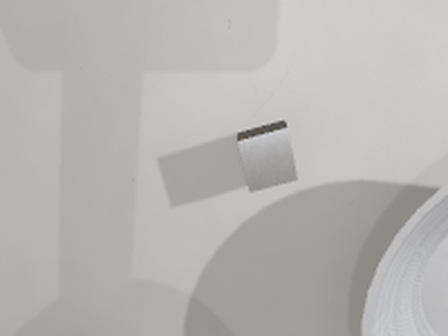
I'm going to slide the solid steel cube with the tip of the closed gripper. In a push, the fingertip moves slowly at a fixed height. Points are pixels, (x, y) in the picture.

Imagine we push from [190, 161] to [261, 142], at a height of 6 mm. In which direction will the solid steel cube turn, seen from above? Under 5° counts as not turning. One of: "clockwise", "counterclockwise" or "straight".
clockwise
